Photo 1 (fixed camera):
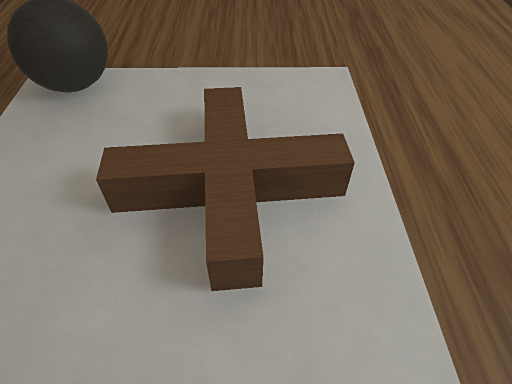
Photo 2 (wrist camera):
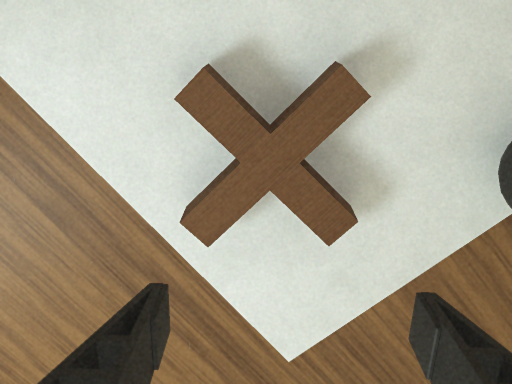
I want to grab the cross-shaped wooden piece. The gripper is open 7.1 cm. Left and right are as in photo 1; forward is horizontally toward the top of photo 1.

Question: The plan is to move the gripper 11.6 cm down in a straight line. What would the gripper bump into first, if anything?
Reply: Nothing
